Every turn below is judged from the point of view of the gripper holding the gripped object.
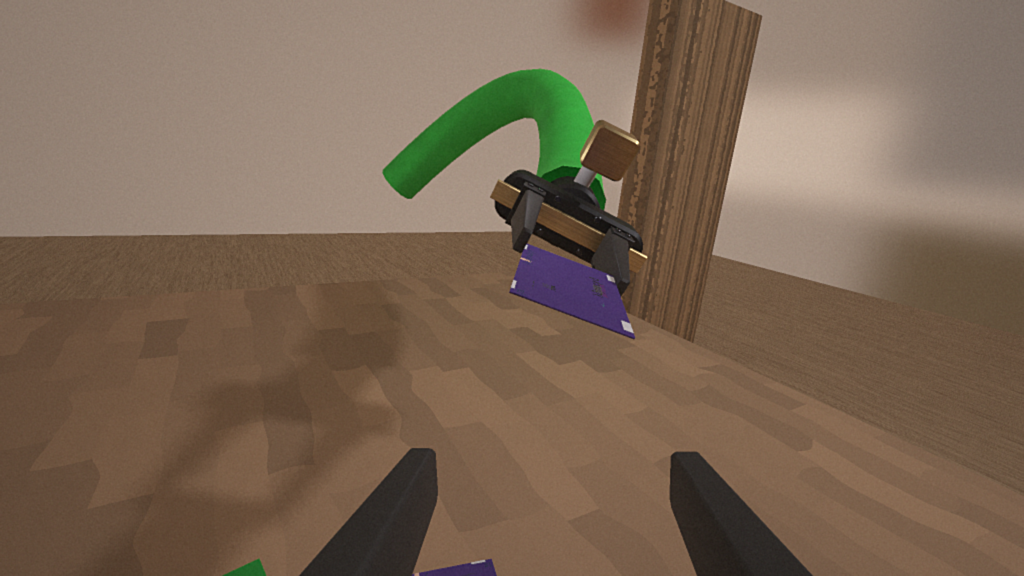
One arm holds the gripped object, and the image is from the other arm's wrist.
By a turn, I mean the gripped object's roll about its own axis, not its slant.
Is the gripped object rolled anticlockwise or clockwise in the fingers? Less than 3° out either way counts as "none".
clockwise
